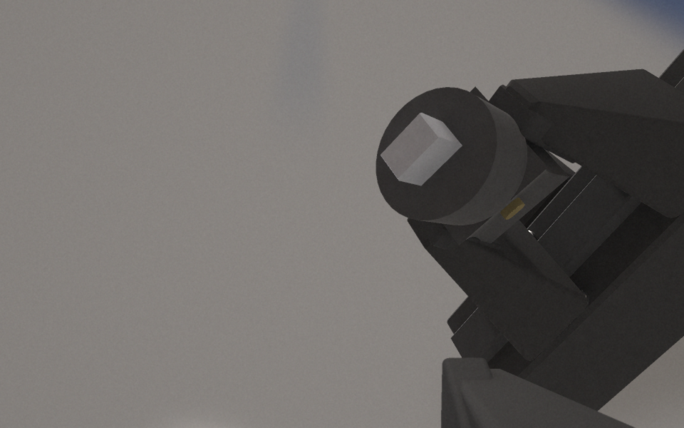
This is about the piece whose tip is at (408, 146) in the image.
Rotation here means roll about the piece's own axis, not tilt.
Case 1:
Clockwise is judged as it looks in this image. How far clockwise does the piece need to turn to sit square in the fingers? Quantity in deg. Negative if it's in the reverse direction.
-8
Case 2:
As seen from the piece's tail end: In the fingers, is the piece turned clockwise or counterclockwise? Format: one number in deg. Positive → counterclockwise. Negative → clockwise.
8
